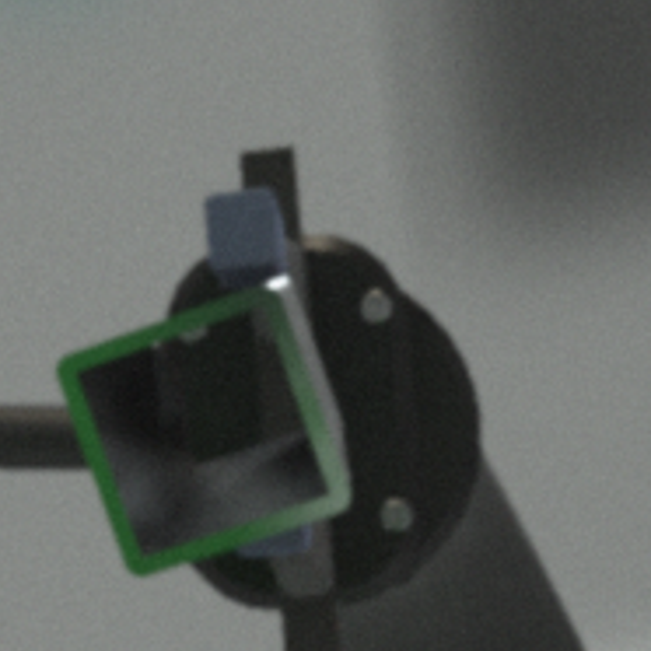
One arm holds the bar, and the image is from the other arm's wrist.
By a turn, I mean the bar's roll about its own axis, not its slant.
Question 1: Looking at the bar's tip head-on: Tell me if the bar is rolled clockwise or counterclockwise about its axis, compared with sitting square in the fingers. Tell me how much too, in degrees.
counterclockwise, 14°
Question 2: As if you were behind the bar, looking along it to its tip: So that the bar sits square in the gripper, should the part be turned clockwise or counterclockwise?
counterclockwise
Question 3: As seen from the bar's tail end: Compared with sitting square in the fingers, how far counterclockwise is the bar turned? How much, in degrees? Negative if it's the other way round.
-14
